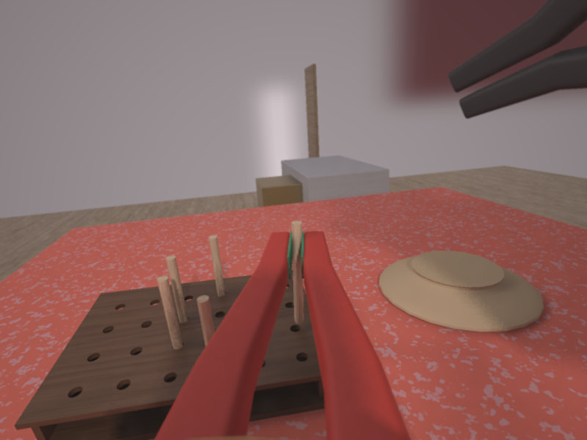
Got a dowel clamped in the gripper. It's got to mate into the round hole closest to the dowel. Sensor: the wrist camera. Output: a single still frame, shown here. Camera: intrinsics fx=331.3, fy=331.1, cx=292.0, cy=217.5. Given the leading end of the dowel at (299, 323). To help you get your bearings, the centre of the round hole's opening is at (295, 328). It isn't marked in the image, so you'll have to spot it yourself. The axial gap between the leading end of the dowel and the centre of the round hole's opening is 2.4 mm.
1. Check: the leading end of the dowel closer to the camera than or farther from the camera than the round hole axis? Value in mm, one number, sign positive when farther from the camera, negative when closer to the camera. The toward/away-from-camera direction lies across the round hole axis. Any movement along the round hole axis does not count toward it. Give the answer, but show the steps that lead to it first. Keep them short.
Leading end at (299, 323), round hole at (295, 328)
Gap along the axis ≈ 2.4 mm
Pushed straight in, it lands at (299, 327)
Its miss has a component of 1.0 px farther from the camera
Scale that way ≈ 1.33 px/mm
Offset = 1.0 / 1.33 = 0.8 mm
So: 0.8
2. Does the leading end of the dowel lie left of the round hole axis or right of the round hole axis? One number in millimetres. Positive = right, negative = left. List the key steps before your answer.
Leading end at (299, 323), round hole at (295, 328)
Gap along the axis ≈ 2.4 mm
Pushed straight in, it lands at (299, 327)
Its miss has a component of 4.1 px right
Scale that way ≈ 1.93 px/mm
Offset = 4.1 / 1.93 = 2.1 mm
So: 2.1
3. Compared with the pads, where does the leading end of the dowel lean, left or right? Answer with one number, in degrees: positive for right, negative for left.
-1
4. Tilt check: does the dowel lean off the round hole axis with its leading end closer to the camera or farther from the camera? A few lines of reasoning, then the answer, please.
Leading end at (299, 323)
50 mm back along its center line: (297, 234)
If it were straight, that would be at (294, 235)
The difference has a component of 1.8 px farther from the camera
At about 0.93 px/mm, that's 1.8 / 0.93 = 1.9 mm
Its back end leans asin(1.9 / 50) = 2° that way, so its leading end points closer to the camera
So: Closer
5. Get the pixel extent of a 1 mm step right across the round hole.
1.9
